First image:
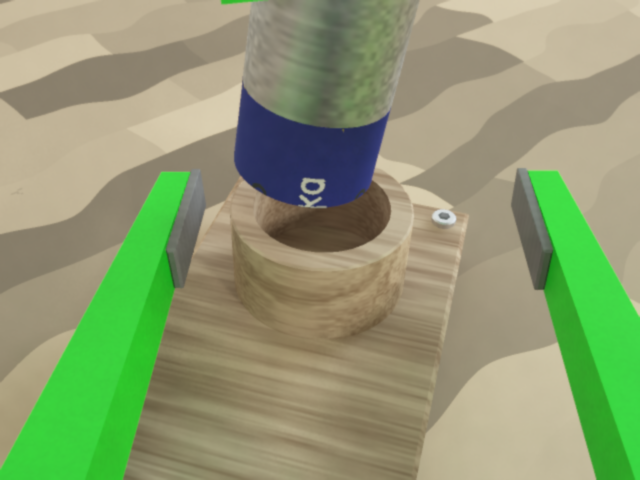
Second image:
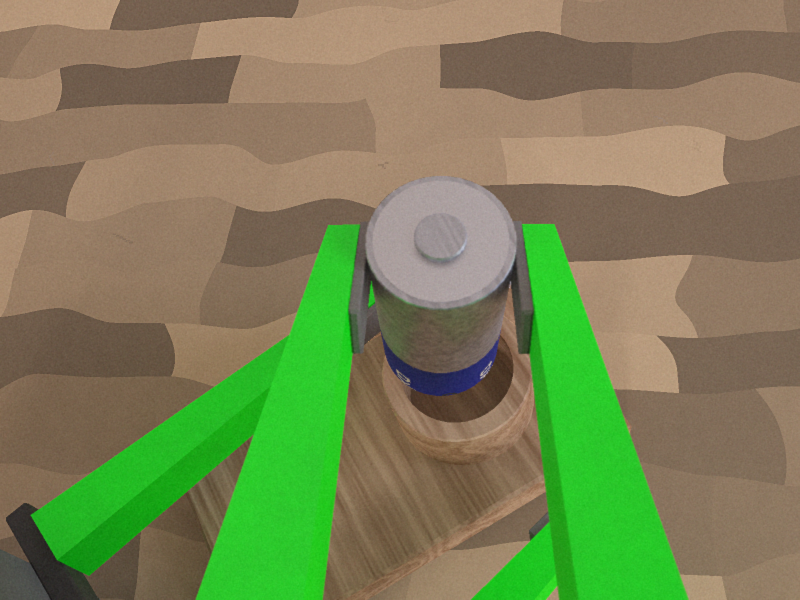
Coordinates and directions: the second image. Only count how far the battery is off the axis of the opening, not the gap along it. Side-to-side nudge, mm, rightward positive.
2 mm
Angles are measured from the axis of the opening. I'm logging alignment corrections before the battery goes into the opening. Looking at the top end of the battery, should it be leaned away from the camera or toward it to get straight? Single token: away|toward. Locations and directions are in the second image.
away
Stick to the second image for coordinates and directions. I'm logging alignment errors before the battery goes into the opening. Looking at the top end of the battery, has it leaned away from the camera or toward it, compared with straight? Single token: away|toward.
toward
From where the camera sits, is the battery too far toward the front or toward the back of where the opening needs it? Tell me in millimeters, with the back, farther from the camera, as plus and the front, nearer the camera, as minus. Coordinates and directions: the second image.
+3 mm
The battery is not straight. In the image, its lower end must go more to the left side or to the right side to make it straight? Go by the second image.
right
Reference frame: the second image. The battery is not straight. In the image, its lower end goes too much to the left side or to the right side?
left
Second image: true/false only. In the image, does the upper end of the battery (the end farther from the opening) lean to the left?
false
